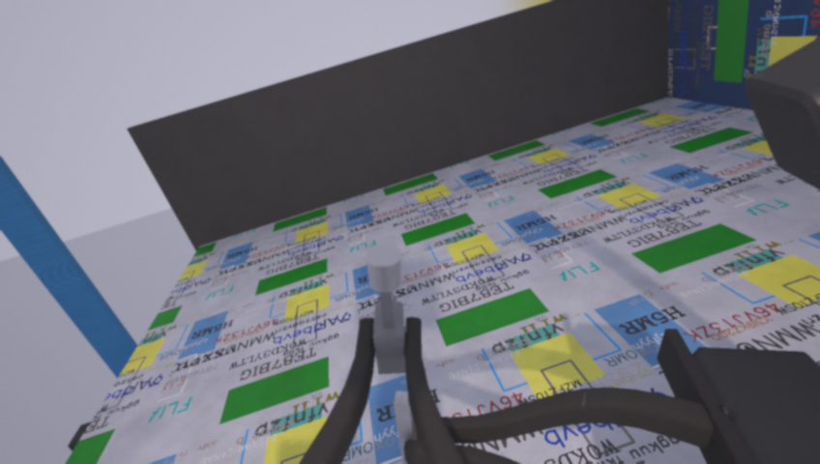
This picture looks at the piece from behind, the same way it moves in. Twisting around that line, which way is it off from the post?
Counterclockwise.
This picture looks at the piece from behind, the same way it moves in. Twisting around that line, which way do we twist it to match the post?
Clockwise.
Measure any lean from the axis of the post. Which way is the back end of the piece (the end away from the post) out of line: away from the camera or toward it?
Toward it
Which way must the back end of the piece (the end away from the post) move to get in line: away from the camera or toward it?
Away from the camera
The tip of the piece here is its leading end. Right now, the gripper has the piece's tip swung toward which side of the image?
Left
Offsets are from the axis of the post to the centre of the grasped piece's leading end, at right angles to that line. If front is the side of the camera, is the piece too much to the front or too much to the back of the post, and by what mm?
Too much to the back, 3.7 mm.
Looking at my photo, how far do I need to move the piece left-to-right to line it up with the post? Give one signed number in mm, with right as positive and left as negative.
+1.7 mm
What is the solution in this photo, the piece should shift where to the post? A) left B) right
B
